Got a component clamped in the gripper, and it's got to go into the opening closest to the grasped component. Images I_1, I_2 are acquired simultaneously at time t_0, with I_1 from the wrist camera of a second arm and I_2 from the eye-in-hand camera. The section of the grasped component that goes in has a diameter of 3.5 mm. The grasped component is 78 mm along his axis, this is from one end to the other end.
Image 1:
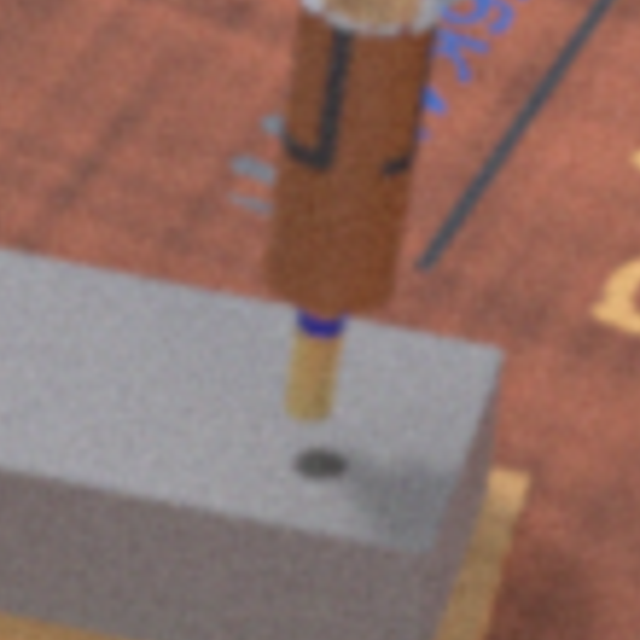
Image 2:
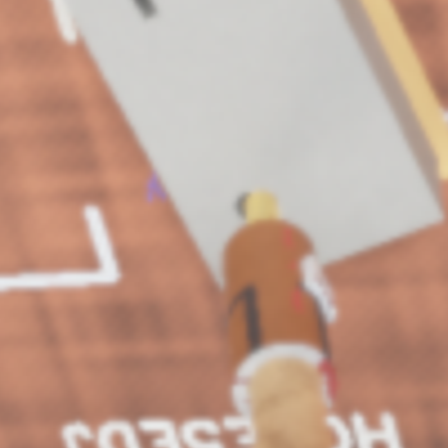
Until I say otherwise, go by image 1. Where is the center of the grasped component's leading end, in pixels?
[307, 409]
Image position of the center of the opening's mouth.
[318, 464]
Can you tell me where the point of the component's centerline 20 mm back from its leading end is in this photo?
[345, 165]
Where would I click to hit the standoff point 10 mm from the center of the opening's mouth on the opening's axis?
[328, 350]
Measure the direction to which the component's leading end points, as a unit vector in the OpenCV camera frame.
[-0.15, 0.88, 0.45]
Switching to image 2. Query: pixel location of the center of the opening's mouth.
[252, 206]
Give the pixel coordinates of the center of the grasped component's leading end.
[261, 204]
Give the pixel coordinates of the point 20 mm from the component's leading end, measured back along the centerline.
[275, 310]
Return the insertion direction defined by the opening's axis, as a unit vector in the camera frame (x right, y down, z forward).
[0.01, -0.40, 0.92]
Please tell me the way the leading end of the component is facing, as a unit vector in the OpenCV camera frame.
[-0.09, -0.40, 0.91]
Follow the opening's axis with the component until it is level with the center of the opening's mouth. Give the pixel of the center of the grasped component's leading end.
[262, 189]
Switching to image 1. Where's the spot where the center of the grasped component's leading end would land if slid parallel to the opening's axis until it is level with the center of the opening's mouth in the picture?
[304, 445]
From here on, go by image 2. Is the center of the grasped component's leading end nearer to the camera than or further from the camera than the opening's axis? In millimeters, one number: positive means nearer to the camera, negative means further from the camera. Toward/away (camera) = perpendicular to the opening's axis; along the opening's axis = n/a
2.2
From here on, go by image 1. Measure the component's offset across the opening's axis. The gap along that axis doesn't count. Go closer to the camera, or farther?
Closer.
